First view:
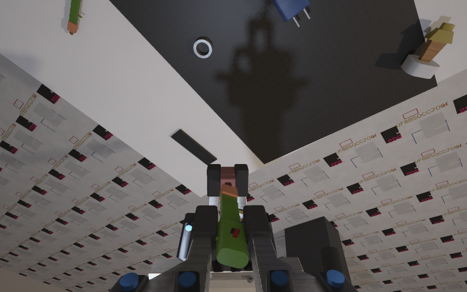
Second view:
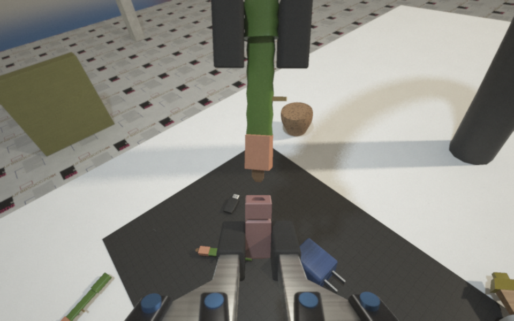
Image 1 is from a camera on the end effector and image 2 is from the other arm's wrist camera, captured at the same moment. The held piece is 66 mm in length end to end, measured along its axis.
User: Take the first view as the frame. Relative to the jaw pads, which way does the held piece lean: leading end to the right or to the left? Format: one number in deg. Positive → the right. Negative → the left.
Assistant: -1
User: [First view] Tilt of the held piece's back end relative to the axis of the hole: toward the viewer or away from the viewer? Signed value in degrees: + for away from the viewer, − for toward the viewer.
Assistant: -4
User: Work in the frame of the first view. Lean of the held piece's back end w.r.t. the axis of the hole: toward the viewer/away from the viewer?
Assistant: toward
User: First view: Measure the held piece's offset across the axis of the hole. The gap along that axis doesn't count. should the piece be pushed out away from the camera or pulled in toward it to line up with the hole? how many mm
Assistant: pushed out away from the camera, 1 mm
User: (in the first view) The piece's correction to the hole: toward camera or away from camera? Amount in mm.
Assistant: Away from camera, 1 mm.
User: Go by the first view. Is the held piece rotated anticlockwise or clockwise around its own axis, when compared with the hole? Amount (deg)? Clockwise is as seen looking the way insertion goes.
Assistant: Unclear from this view: probably between 28° clockwise and 8° anticlockwise. I'd look again from closer, or from another side.
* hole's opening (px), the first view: (227, 184)
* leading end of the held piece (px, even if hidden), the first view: (228, 186)
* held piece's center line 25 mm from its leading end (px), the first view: (229, 204)
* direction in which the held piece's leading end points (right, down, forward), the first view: [-0.04, -0.18, 0.98]
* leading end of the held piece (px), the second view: (258, 181)
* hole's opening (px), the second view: (258, 198)
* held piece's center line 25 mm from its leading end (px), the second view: (259, 110)
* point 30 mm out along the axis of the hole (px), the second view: (259, 115)
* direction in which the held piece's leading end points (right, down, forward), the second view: [-0.01, 0.97, 0.22]
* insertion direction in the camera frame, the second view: [-0.01, 0.95, 0.30]
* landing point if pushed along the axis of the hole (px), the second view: (258, 197)
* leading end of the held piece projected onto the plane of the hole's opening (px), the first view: (228, 182)
